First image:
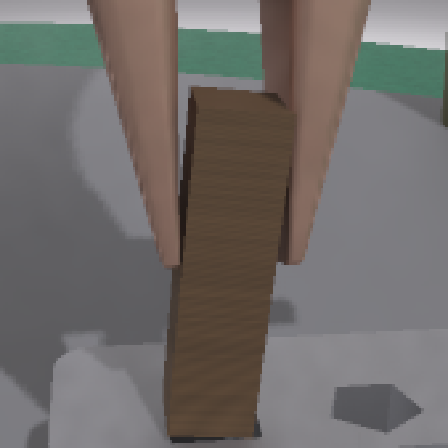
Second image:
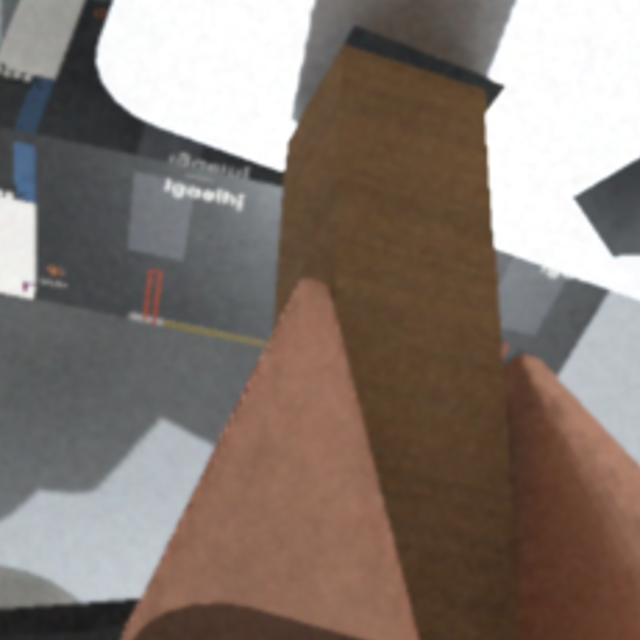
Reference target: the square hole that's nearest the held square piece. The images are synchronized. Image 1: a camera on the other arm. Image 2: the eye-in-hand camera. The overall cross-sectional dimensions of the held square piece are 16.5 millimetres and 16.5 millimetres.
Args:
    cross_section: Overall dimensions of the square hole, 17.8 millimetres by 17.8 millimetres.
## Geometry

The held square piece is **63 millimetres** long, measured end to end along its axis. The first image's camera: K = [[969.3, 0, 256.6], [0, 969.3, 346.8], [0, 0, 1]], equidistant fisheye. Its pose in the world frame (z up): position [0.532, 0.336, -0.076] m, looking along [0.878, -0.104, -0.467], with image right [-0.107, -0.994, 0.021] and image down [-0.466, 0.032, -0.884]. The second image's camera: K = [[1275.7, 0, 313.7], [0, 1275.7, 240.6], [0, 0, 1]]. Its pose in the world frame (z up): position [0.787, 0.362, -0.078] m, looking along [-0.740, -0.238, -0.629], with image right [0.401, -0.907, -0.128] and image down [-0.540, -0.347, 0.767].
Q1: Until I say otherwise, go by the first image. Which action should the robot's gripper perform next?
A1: Tilt the held square piece's rear end 6 deg left, pivoting on its tip. Move the held square piece 1.2 mm right and 1.1 mm away from the camera. Then slide it straight in.
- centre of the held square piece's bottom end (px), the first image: [206, 414]
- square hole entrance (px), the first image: [212, 416]
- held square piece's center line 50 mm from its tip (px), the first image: [233, 170]
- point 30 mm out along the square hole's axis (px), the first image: [211, 277]
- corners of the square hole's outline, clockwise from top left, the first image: [164, 396], [249, 391], [263, 437], [170, 443]
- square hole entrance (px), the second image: [397, 109]
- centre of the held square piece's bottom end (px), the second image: [382, 117]
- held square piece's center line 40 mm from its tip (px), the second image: [381, 442]
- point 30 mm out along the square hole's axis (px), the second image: [369, 332]
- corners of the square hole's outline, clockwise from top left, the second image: [354, 24], [508, 85], [435, 184], [293, 131]
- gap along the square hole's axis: 1.0 mm
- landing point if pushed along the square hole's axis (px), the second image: [383, 110]
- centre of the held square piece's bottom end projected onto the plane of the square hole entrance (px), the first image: [206, 419]
